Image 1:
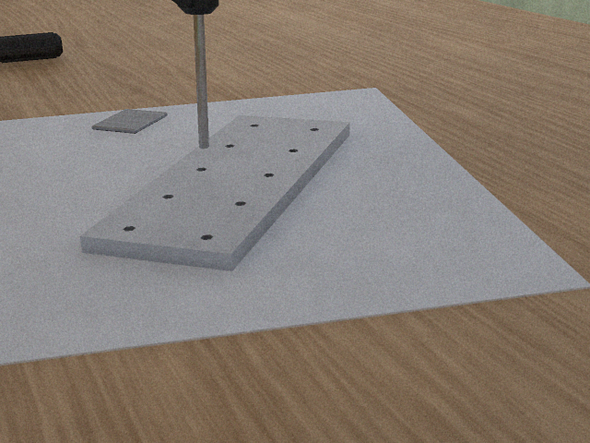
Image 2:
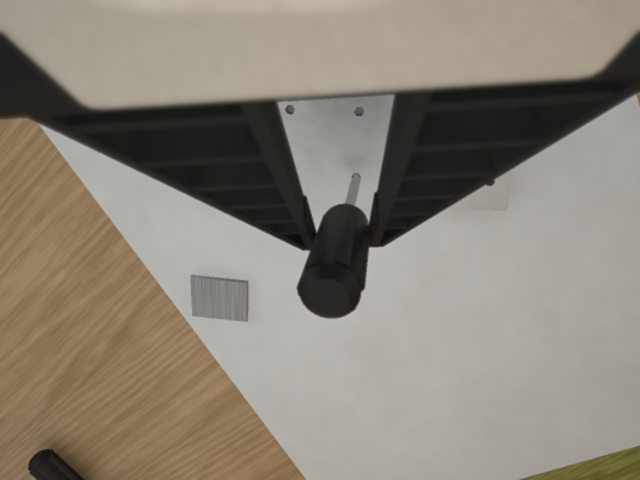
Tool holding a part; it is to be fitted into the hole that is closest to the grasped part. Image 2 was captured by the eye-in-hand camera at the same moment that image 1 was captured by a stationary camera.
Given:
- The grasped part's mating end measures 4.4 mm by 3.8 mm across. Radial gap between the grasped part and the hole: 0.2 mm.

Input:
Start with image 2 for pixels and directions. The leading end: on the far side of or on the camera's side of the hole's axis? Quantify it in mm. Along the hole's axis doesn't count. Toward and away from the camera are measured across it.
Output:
camera's side, 2.2 mm
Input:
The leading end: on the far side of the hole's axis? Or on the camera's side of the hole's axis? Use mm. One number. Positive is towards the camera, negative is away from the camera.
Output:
2.2
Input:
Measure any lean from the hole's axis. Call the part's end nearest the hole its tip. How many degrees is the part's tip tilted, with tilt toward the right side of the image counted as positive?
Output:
3.3°
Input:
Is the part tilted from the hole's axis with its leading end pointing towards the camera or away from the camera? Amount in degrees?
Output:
away, 1.2°
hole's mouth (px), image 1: (201, 169)
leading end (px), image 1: (204, 147)
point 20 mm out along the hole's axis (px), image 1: (197, 125)
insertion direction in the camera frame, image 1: [0.04, 0.91, 0.40]
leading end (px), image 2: (356, 179)
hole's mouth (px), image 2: (356, 177)
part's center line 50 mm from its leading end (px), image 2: (347, 216)
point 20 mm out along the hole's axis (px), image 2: (355, 190)
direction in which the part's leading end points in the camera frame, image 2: [0.13, -0.39, 0.91]
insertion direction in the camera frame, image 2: [0.08, -0.41, 0.91]
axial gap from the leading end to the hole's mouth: 10.2 mm
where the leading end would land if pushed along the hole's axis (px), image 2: (356, 172)
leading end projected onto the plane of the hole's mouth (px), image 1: (206, 169)
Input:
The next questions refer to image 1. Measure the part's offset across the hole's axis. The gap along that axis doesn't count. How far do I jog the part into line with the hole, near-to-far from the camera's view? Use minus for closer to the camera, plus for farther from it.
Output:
+1.0 mm
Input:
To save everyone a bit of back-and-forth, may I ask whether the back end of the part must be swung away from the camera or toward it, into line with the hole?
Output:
Toward
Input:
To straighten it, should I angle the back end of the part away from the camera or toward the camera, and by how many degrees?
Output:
Toward the camera, 2.5 degrees
